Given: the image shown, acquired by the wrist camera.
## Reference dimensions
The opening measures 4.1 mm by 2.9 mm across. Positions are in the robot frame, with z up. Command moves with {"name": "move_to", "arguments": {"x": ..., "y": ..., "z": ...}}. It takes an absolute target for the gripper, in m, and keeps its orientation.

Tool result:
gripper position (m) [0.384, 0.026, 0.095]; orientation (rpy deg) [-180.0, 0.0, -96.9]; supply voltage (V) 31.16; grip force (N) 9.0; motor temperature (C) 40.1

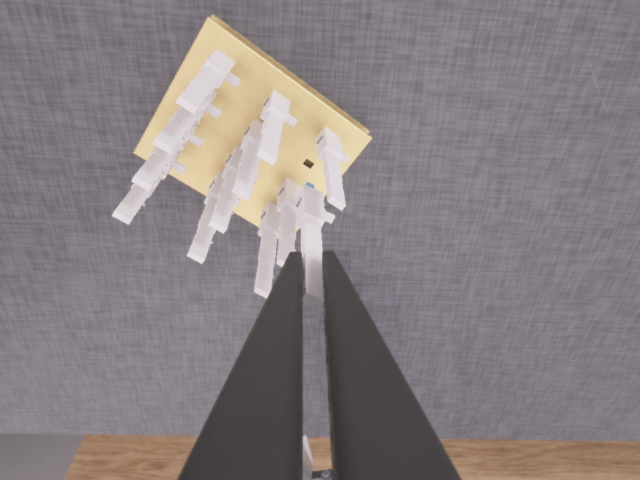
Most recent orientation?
[-180.0, 0.0, -96.9]
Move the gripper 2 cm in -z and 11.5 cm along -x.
{"name": "move_to", "arguments": {"x": 0.269, "y": 0.026, "z": 0.075}}
